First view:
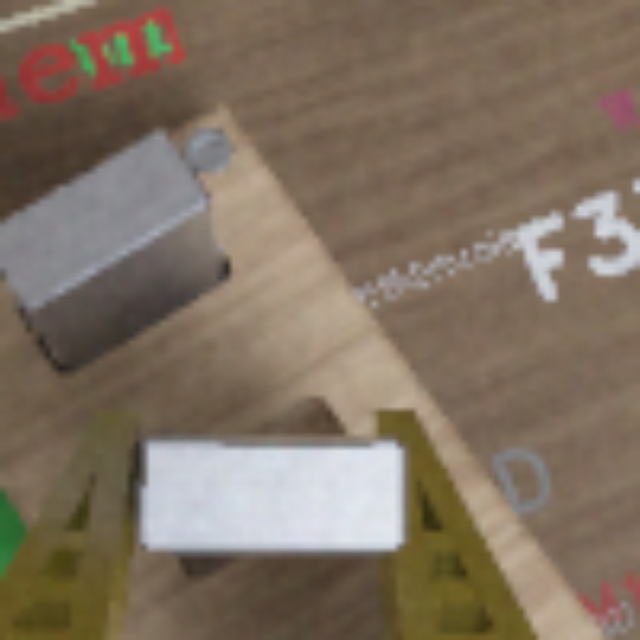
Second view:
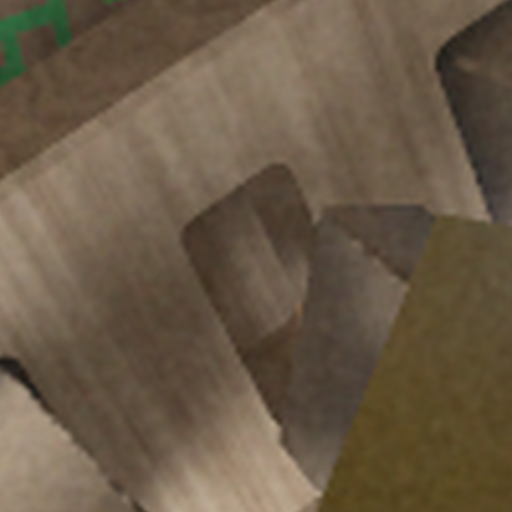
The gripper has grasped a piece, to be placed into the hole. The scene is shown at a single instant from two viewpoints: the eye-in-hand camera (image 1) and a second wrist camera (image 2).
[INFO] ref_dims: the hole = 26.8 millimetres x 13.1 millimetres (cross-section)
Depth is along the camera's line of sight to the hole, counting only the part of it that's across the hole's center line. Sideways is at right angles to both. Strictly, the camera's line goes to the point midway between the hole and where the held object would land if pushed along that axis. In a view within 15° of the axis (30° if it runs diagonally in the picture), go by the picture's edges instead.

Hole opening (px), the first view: [256, 487]
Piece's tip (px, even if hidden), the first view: [242, 477]
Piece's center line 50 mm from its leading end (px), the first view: [272, 496]
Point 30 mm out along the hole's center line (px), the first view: [251, 461]
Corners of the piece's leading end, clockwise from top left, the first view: [144, 437], [341, 439], [340, 516], [143, 514]
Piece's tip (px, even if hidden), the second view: [348, 326]
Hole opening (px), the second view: [281, 299]
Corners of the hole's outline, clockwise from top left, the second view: [174, 231], [284, 153], [376, 358], [279, 433]
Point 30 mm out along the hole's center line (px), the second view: [471, 423]
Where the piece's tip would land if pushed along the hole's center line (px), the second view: [284, 285]
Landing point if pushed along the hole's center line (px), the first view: [244, 486]

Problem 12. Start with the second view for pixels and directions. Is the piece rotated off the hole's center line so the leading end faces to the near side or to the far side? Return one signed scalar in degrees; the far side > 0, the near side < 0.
4.5

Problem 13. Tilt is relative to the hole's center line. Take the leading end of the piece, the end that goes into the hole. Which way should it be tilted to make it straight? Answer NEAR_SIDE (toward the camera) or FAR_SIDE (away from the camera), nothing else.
NEAR_SIDE

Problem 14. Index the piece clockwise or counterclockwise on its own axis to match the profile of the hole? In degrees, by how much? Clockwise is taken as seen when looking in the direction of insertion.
Counterclockwise, 33.5 degrees

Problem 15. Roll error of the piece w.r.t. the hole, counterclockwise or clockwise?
Clockwise

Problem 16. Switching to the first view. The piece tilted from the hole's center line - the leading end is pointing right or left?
Left
